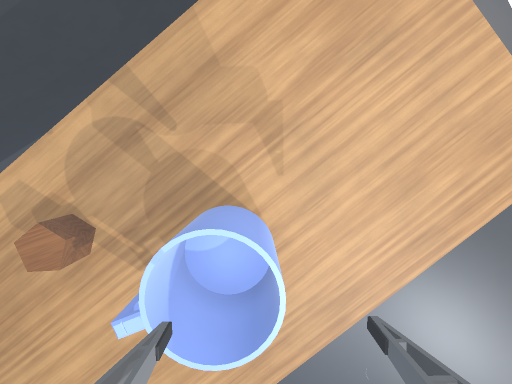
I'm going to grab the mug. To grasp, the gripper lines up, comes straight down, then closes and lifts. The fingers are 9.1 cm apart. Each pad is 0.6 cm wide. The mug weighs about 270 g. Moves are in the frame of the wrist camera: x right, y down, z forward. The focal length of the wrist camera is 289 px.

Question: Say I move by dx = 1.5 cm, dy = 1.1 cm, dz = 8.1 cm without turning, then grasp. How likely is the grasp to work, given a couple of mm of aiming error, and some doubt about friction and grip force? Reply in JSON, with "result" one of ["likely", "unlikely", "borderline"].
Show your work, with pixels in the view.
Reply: Open fingertips: (223, 291) and (345, 288)
Their height above the table: 5.8 cm
Way in: clear.
The fingers overlap it by 4.3 cm from their tips.
Width at the pads: 0.5 cm
Once gripped, the pads press on it head-on.
Weight: about 270 g
Center of mass: (216, 270), 4.7 cm horizontally from the middle of where it's gripped
The pads can hold that.
Answer: {"result": "likely"}
